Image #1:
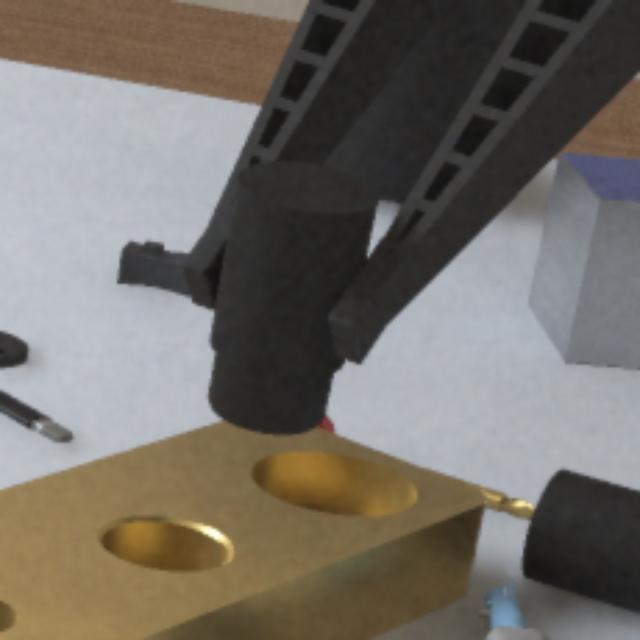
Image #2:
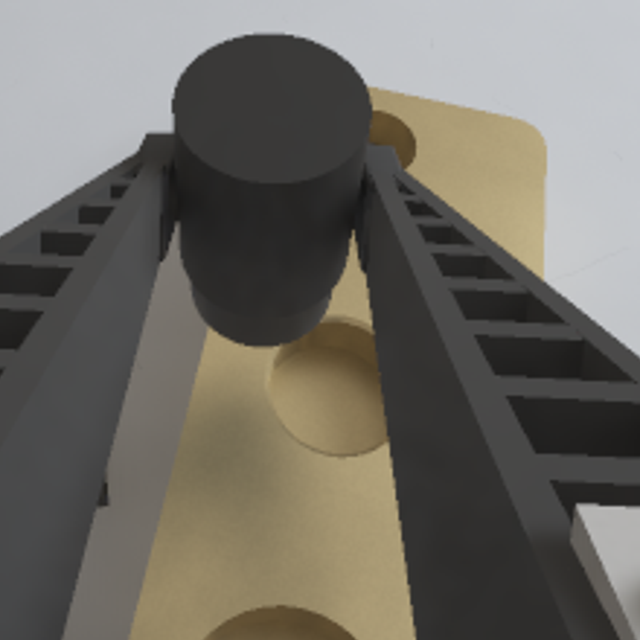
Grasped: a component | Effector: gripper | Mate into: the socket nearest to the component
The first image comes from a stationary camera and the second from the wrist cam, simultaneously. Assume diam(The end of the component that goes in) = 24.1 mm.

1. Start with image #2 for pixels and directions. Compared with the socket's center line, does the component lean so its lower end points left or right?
Right
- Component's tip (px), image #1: x=265, y=409
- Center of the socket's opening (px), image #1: x=165, y=543
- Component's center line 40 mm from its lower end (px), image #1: x=301, y=223
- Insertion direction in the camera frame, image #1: [-0.08, 0.89, 0.45]
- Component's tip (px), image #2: x=261, y=286
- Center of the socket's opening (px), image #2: x=338, y=383
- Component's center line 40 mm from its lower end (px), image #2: x=270, y=138
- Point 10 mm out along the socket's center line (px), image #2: x=346, y=362
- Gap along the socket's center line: 36.1 mm
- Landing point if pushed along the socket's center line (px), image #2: x=245, y=371
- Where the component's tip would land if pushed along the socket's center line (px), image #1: x=239, y=571
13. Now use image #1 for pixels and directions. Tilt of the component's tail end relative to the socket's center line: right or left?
Right
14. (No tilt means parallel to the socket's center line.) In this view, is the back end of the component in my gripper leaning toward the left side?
No
